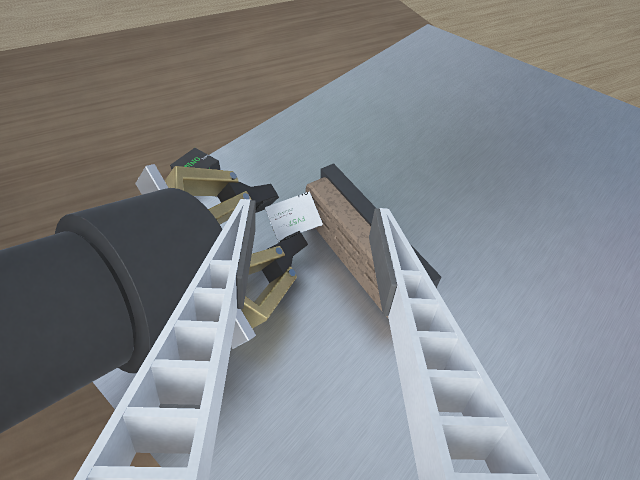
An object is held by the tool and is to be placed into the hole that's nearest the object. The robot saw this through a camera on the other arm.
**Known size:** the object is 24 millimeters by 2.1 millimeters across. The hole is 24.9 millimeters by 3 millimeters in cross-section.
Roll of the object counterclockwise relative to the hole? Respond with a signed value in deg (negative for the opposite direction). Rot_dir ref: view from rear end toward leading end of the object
-27
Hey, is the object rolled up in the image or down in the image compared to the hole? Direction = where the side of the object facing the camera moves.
Down
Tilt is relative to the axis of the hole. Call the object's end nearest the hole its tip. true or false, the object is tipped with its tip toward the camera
true
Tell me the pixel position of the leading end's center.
(316, 208)
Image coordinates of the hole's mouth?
(319, 207)
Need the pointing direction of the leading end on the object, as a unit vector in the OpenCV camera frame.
[0.92, -0.35, 0.18]
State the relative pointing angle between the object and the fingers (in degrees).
37
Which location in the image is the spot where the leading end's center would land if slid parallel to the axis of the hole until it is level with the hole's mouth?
(319, 206)
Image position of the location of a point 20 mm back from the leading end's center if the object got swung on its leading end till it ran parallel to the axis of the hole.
(290, 219)
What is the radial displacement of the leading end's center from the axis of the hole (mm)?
0.4
